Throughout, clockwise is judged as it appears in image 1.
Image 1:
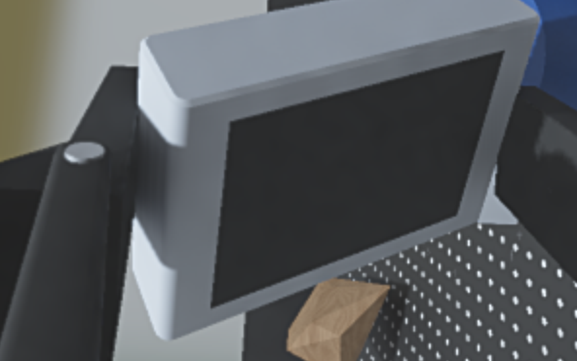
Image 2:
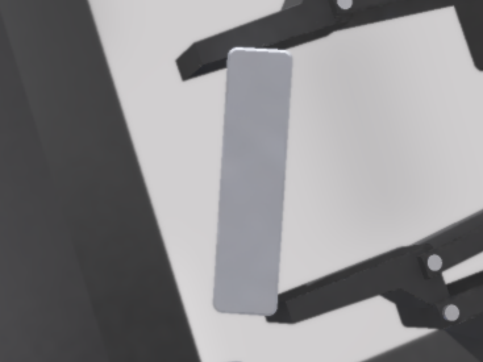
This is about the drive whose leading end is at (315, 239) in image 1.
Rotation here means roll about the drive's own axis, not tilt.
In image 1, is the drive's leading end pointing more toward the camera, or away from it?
Away

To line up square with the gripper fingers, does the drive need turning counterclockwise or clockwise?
Clockwise
